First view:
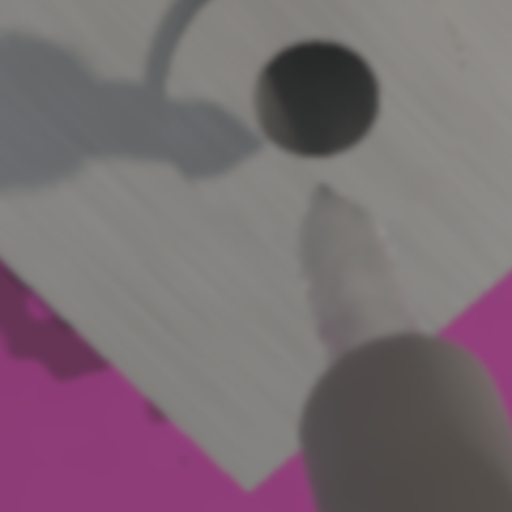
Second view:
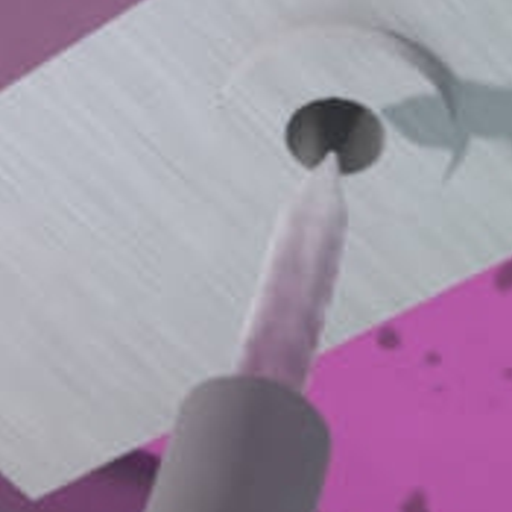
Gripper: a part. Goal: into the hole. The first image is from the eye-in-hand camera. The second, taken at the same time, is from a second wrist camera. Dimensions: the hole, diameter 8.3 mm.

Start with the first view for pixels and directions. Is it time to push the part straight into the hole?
No. Tilt the part's back end 7° left, pivoting on its tip. Move the part 3.3 mm to the near side. Then slide it straight in.
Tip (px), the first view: (320, 188)
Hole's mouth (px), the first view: (316, 99)
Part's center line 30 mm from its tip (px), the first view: (398, 421)
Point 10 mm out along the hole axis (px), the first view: (318, 163)
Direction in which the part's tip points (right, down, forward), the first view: [-0.21, -0.24, 0.95]
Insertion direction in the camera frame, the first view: [-0.09, -0.25, 0.97]
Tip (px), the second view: (332, 156)
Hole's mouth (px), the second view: (335, 137)
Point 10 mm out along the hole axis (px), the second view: (329, 217)
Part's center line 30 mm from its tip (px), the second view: (255, 427)
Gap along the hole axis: 6.5 mm
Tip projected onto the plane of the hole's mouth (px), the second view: (336, 105)
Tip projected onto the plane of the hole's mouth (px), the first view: (318, 146)
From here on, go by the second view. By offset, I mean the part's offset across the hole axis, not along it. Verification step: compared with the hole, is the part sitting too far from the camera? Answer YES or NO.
NO
